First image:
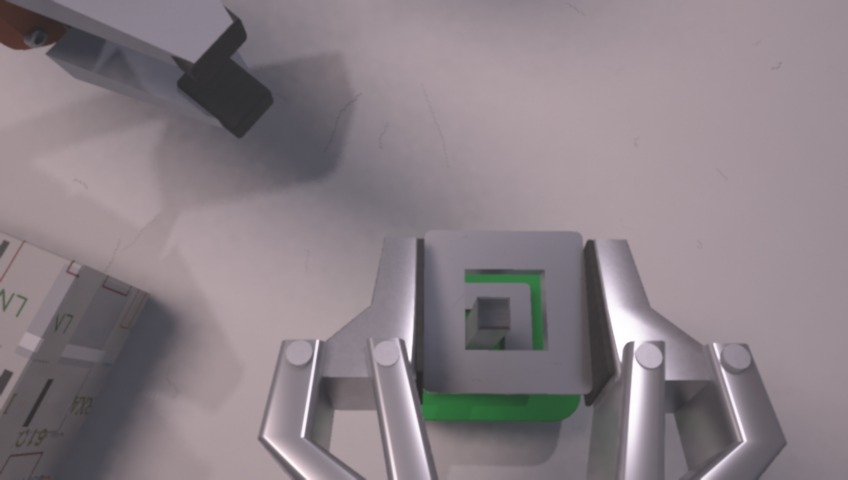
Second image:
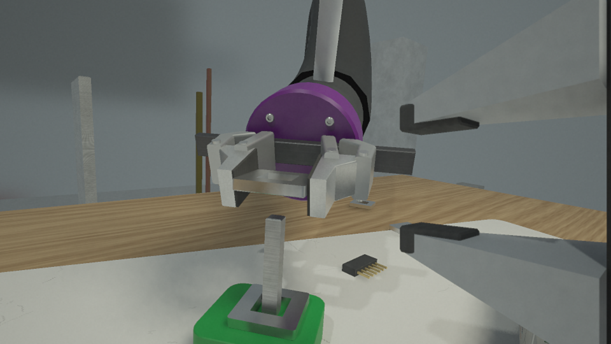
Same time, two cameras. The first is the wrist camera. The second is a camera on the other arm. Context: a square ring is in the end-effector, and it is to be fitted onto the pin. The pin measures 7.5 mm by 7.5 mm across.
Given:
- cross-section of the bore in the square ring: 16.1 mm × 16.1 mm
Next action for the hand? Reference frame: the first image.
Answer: It's lined up and straight, so guide it straight on.
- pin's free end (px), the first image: (494, 312)
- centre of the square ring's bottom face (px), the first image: (502, 313)
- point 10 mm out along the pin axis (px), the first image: (499, 305)
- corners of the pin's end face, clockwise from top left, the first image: (480, 298), (507, 299), (508, 326), (480, 326)
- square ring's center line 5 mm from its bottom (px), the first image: (505, 309)
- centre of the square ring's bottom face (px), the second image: (278, 187)
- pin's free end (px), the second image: (275, 216)
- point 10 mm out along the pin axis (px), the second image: (276, 195)
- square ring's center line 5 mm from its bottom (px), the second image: (278, 176)
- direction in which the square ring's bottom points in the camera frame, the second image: [-0.06, 0.98, 0.17]
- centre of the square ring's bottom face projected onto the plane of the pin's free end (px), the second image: (277, 215)
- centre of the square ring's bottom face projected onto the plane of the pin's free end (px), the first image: (495, 322)
